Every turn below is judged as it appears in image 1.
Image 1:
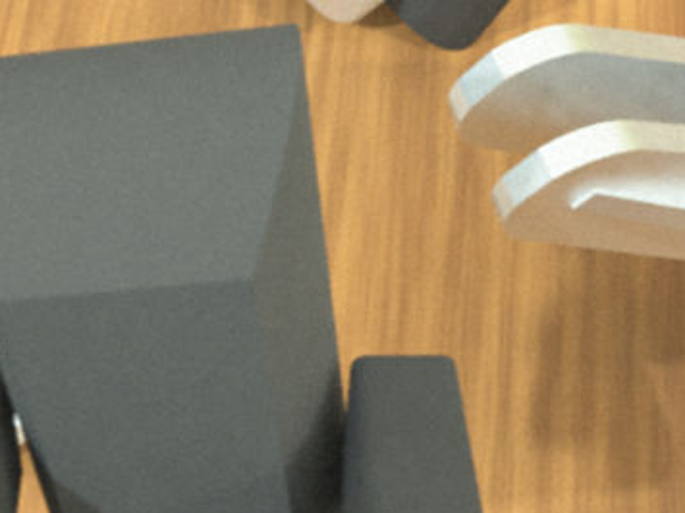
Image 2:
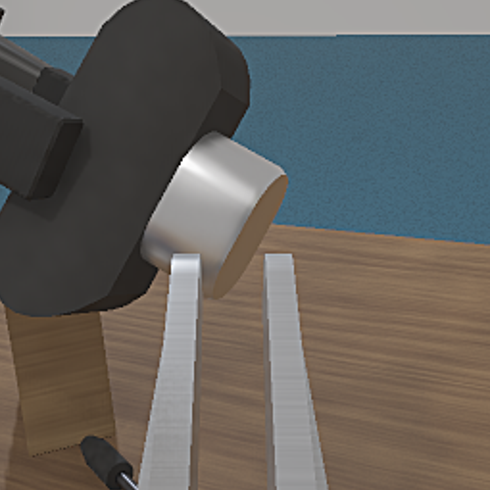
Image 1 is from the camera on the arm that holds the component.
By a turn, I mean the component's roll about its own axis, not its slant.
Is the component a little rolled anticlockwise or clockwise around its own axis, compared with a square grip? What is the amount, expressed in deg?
Anticlockwise, 8°
